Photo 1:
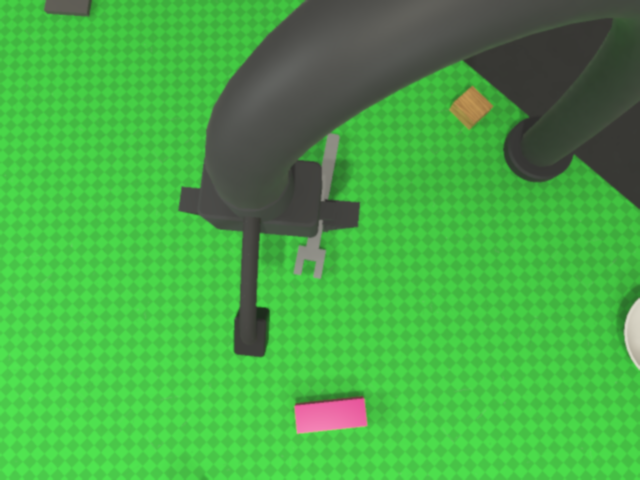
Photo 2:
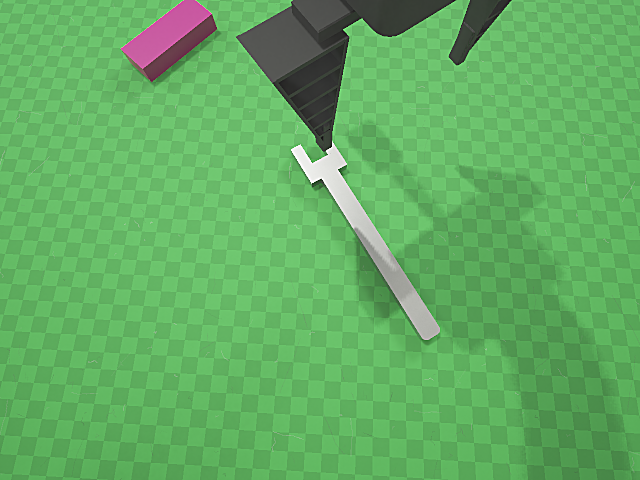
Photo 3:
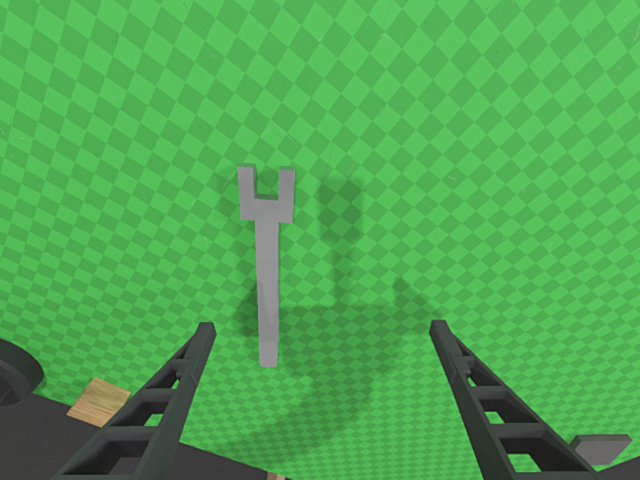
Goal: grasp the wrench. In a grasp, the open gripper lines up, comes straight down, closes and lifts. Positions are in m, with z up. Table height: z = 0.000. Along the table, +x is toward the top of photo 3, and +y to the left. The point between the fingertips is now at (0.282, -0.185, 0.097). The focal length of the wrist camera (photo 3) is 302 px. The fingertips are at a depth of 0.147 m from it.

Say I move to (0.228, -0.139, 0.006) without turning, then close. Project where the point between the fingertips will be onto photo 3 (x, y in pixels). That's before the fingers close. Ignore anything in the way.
(265, 290)

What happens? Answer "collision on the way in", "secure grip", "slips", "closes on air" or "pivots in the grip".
secure grip

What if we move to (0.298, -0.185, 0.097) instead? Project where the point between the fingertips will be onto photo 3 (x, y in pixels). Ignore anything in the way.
(322, 301)
